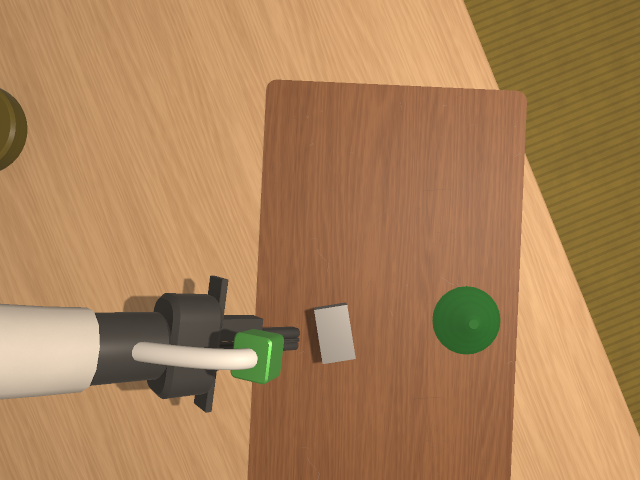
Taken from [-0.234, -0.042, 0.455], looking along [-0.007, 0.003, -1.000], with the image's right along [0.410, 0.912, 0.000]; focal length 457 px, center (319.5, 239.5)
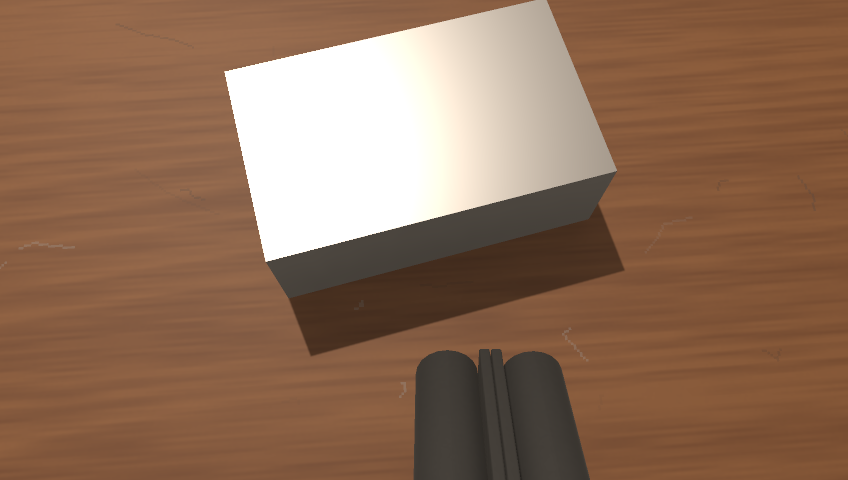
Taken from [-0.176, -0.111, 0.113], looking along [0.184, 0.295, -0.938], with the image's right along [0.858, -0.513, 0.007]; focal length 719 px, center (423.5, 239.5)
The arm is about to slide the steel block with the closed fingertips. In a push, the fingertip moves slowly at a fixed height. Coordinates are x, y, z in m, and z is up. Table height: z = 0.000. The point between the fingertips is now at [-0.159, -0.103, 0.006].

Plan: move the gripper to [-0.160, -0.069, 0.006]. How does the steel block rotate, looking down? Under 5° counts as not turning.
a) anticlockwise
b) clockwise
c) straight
b
